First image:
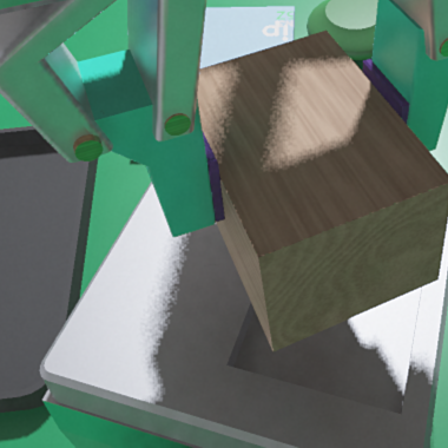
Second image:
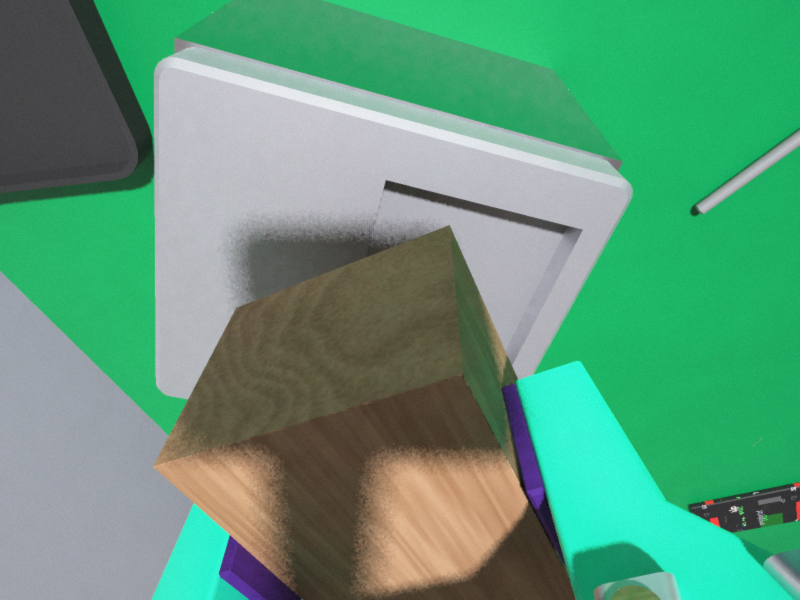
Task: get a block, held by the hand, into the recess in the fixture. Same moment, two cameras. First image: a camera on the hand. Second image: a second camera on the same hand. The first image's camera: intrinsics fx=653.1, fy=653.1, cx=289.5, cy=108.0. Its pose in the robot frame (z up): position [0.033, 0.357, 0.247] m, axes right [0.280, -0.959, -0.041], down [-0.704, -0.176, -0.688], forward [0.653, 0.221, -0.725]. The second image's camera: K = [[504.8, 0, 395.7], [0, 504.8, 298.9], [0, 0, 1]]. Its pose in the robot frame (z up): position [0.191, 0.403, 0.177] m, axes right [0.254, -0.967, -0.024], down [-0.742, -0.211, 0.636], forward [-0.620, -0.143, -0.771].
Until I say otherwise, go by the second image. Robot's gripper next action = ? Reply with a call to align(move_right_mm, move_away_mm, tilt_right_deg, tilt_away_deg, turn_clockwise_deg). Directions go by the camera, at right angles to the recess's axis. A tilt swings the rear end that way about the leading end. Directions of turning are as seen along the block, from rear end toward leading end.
align(8.9, 2.9, 3, 0, 40)

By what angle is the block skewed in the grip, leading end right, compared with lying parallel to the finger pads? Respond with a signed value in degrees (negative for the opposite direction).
3
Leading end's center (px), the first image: [305, 222]
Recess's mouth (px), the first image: [339, 285]
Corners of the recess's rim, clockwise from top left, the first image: [293, 190], [433, 219], [401, 414], [226, 365]
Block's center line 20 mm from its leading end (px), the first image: [301, 166]
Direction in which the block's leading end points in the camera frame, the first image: [0.06, 0.74, 0.67]
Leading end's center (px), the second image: [405, 383]
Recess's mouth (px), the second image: [443, 317]
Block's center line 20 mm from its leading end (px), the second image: [402, 471]
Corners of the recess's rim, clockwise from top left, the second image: [385, 179], [583, 229], [484, 417], [330, 388]
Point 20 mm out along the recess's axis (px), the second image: [450, 376]
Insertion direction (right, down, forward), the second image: [0.00, -0.56, 0.83]
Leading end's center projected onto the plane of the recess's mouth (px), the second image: [404, 310]
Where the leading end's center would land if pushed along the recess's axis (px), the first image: [305, 278]

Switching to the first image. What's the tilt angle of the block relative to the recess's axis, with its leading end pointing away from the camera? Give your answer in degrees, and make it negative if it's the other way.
1

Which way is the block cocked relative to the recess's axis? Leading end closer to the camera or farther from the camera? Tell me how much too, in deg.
1 degree farther
